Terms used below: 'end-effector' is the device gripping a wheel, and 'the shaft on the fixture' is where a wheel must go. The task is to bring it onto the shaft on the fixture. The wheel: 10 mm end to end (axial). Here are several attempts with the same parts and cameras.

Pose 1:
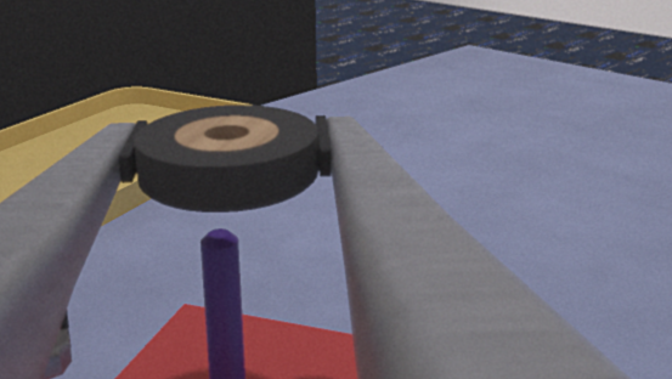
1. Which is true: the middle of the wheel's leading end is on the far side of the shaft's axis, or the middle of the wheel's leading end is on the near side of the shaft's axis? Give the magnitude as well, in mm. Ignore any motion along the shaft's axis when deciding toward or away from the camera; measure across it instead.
4.0 mm to the far side

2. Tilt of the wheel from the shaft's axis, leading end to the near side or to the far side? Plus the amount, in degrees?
0°
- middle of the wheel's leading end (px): (229,175)
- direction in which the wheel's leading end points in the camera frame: [0.02, 0.96, 0.29]
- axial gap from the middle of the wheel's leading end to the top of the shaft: 11.4 mm

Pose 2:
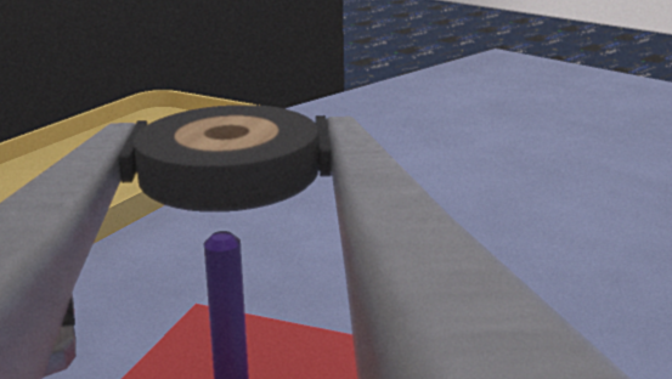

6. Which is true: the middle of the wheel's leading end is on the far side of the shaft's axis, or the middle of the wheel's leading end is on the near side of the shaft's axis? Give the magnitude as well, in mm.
1.1 mm to the near side

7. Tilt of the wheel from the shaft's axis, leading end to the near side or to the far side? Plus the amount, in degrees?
0°
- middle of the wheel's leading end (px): (229,175)
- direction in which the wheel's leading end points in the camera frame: [0.03, 0.96, 0.29]
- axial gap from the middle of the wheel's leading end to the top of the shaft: 14.5 mm

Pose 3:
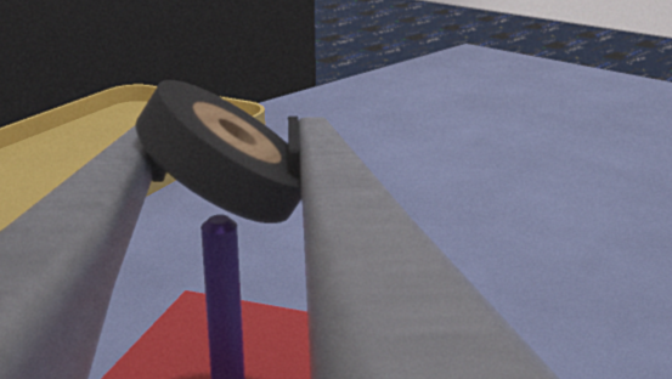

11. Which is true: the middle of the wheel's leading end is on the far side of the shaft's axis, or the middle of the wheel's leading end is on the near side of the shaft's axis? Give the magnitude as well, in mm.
4.6 mm to the near side
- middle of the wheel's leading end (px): (213,169)
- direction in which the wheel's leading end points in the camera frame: [-0.55, 0.82, 0.17]
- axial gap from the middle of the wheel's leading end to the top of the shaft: 13.9 mm
